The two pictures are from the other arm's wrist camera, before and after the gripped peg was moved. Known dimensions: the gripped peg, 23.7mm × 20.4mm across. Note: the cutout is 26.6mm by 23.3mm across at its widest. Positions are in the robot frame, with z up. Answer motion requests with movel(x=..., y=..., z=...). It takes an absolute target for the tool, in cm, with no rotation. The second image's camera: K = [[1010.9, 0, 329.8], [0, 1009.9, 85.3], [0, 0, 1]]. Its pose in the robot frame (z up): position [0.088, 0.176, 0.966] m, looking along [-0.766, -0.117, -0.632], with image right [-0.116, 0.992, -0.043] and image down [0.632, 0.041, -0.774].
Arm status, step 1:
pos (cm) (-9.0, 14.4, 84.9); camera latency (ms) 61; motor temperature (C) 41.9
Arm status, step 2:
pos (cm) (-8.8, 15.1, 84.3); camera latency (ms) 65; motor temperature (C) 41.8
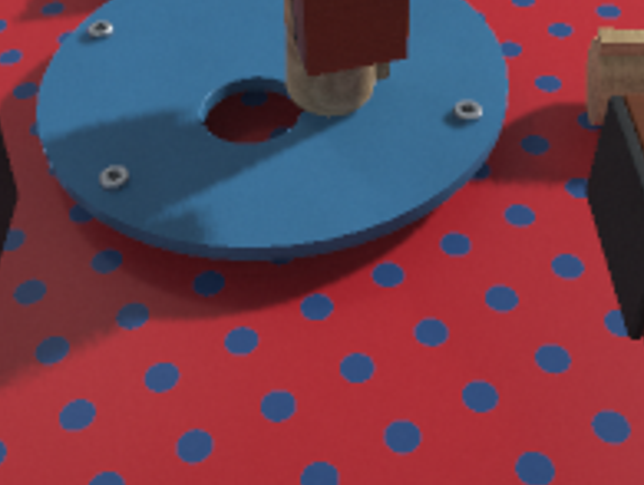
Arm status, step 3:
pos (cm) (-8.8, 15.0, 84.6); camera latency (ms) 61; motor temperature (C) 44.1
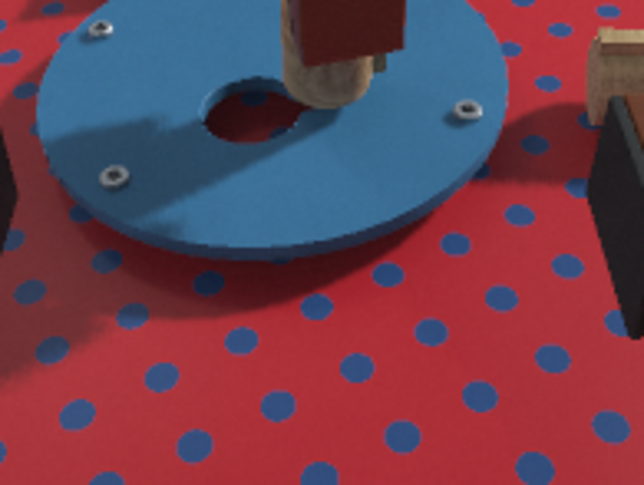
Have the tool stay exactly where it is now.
movel(x=-8.8, y=15.0, z=84.6)

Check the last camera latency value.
61 ms

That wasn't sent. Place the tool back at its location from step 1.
movel(x=-9.0, y=14.4, z=84.9)
